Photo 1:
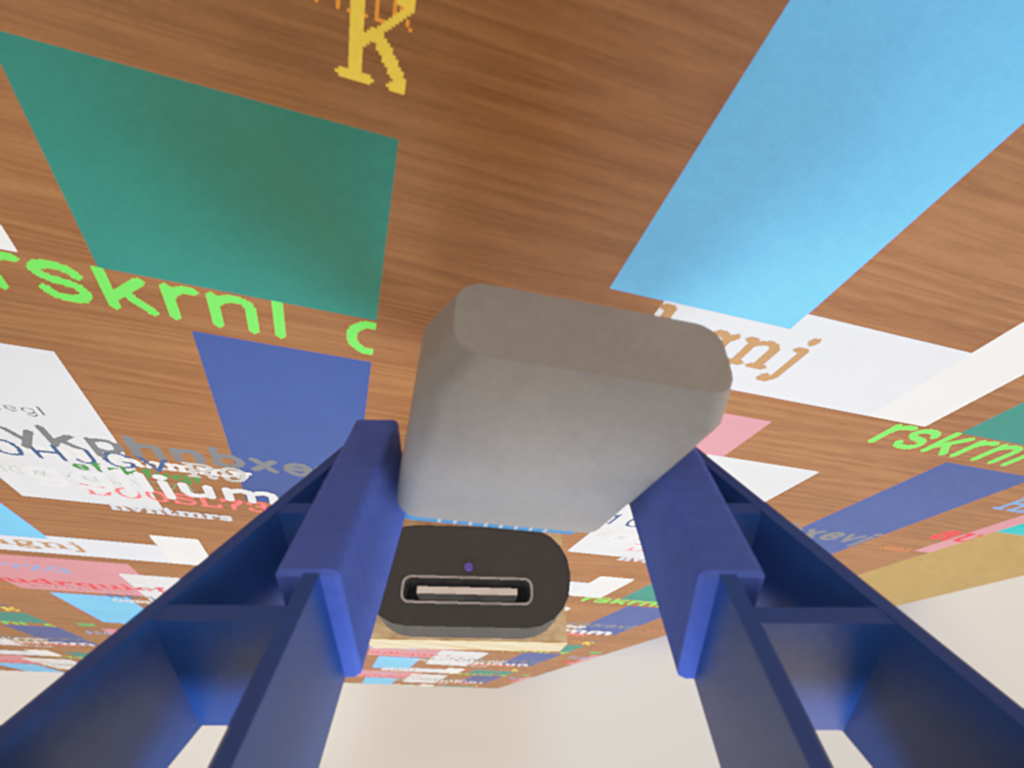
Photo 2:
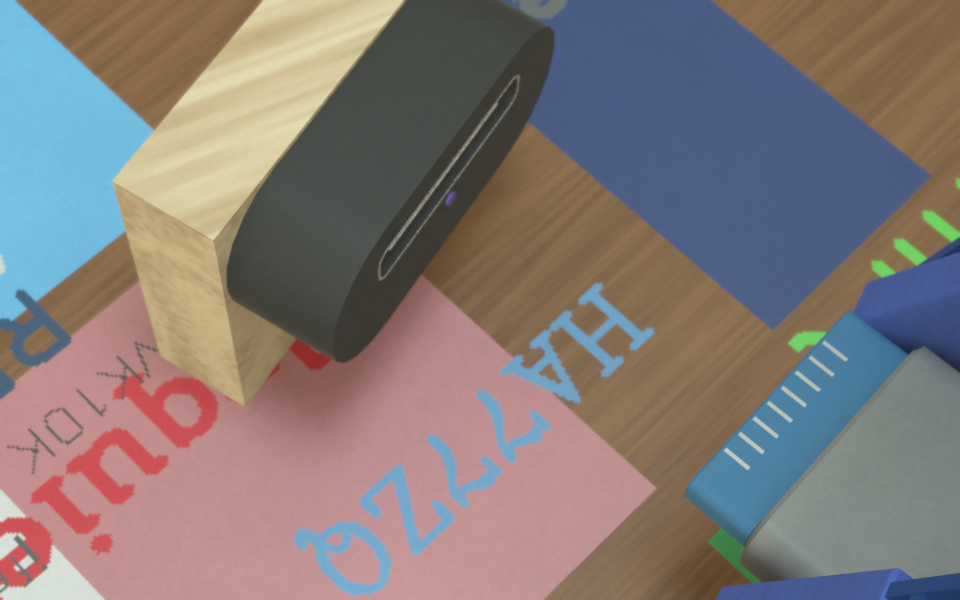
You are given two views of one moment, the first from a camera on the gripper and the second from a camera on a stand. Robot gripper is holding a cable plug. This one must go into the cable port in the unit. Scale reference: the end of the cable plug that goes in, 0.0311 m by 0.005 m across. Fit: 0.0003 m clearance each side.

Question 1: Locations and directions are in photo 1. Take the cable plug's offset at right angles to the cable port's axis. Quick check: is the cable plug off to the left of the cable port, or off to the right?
It's off to the right.
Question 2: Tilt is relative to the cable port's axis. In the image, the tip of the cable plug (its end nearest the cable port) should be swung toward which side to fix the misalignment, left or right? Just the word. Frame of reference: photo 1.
right
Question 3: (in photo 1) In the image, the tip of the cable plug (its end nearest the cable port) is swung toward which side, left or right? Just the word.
left
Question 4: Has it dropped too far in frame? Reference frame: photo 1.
No
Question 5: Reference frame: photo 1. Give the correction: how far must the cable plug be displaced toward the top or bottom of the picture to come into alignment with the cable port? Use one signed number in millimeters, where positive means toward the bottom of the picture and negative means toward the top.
+1.9 mm
